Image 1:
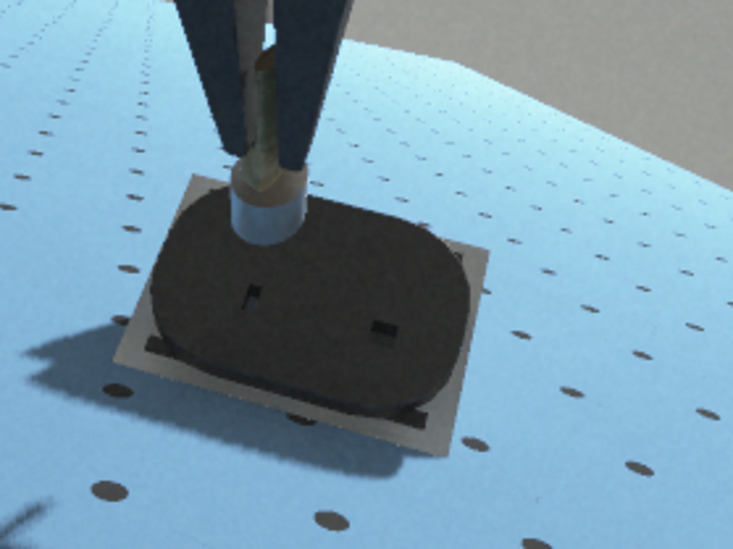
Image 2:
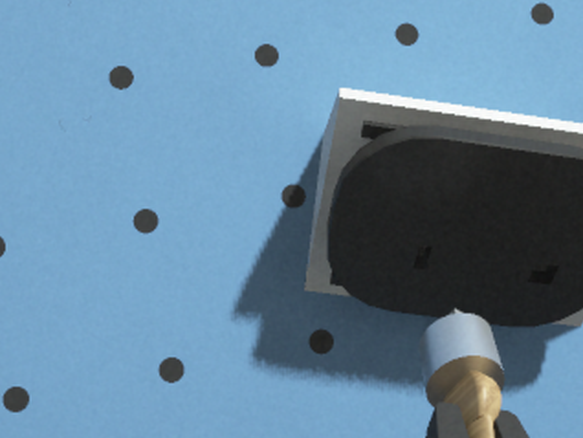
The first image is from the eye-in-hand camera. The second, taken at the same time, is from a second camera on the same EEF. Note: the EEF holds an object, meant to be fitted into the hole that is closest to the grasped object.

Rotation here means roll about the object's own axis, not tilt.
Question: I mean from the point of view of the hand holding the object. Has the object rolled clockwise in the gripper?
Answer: yes

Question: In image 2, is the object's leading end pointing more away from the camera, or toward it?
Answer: away
